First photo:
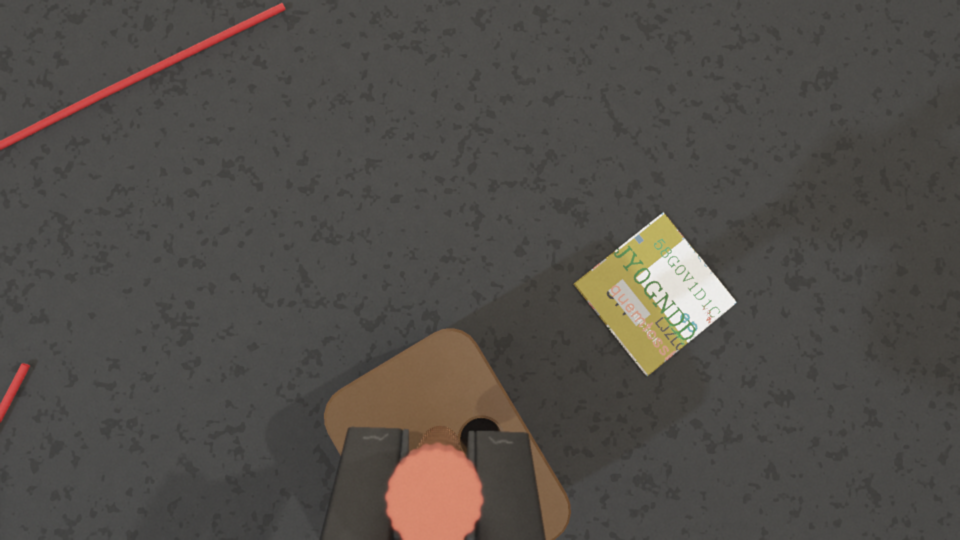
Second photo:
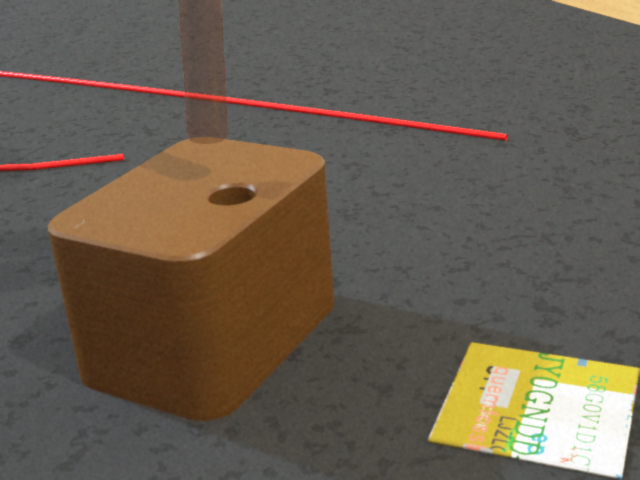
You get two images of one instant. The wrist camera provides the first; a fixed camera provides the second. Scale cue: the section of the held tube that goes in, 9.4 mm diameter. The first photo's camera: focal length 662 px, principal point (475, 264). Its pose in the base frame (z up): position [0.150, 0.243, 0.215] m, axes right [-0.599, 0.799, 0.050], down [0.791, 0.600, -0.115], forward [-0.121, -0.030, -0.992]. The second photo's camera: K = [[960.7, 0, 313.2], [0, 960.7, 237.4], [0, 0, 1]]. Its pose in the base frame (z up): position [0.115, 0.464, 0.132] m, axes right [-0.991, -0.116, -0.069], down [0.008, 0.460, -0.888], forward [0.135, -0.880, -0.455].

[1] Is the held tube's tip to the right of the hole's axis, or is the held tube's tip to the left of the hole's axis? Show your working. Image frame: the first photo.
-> Tip at (439, 445), hole at (481, 439)
Gap along the axis ≈ 10.5 mm
Pushed straight in, it lands at (440, 439)
Its miss has a component of 41.4 px left
Scale that way ≈ 3.9 px/mm
Offset = 41.4 / 3.9 = 10.6 mm
=> left
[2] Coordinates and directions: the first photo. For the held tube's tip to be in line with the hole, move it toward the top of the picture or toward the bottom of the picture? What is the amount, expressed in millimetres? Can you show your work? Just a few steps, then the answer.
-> Tip at (439, 445), hole at (481, 439)
Gap along the axis ≈ 10.5 mm
Pushed straight in, it lands at (440, 439)
Its miss has a component of 0.9 px toward the top of the picture
Scale that way ≈ 3.99 px/mm
Offset = 0.9 / 3.99 = 0.2 mm
=> 0.2 mm down
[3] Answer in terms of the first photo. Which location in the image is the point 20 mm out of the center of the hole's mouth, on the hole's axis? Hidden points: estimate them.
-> (486, 452)
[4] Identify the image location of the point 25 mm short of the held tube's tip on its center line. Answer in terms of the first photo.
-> (438, 455)
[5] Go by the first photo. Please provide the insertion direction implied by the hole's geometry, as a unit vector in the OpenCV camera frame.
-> [-0.05, 0.11, 0.99]
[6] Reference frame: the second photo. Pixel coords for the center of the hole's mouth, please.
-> (231, 193)
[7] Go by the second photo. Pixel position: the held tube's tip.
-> (207, 138)
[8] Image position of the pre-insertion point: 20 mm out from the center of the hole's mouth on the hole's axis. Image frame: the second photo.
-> (221, 111)
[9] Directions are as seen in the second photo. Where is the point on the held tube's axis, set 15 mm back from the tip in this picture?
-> (204, 75)
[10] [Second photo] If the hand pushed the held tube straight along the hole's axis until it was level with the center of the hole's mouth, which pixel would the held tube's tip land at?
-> (213, 179)
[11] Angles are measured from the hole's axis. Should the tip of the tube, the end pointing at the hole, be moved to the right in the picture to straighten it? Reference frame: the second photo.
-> Yes
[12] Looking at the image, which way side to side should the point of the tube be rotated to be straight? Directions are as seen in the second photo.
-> Right
